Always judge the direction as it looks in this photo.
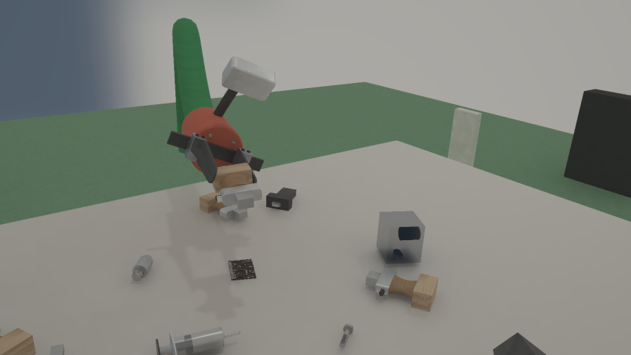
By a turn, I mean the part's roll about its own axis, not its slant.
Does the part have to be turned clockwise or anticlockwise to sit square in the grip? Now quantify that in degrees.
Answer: 27° clockwise
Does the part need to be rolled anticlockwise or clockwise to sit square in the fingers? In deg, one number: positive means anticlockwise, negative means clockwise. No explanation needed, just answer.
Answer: -27
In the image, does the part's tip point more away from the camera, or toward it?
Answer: Toward
